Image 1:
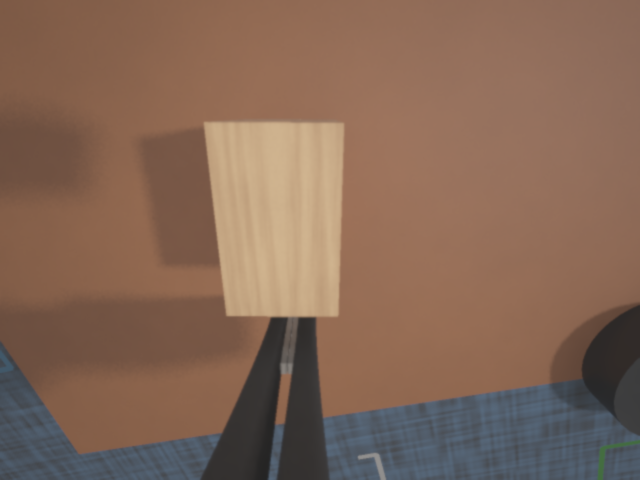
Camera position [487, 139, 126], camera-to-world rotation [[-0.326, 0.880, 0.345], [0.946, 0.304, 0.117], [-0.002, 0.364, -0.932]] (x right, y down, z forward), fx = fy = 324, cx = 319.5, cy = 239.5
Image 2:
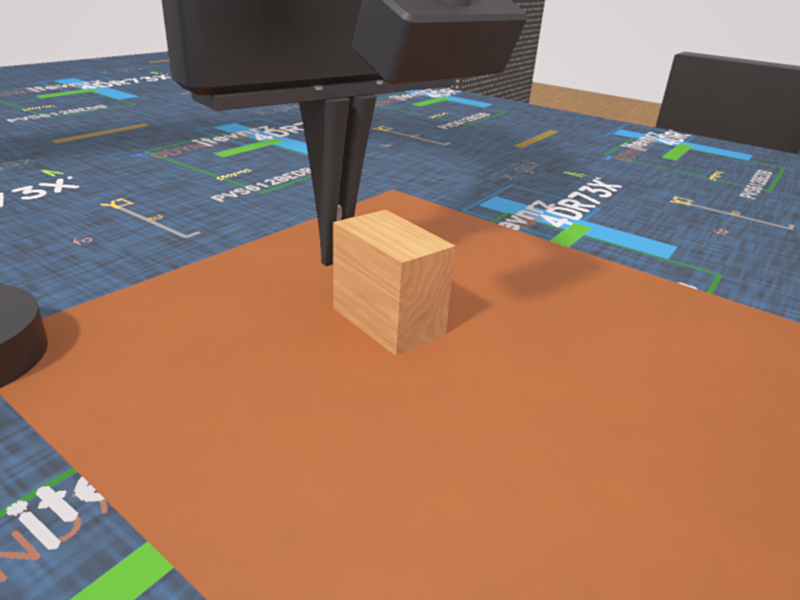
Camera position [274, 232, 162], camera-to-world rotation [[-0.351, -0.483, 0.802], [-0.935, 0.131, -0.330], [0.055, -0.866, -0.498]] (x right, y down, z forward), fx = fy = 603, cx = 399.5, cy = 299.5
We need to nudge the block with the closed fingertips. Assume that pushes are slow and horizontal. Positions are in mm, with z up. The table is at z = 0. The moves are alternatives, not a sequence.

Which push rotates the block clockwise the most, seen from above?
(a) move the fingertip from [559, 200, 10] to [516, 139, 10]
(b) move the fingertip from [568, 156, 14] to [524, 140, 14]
(a)

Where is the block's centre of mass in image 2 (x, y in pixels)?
[390, 279]

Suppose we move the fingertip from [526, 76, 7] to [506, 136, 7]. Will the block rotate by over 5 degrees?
Yes.

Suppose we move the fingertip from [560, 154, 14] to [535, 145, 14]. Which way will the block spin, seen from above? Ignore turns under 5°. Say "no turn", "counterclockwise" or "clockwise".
no turn

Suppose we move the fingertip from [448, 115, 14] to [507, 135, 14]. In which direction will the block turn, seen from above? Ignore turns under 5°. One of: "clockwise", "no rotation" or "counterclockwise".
no rotation
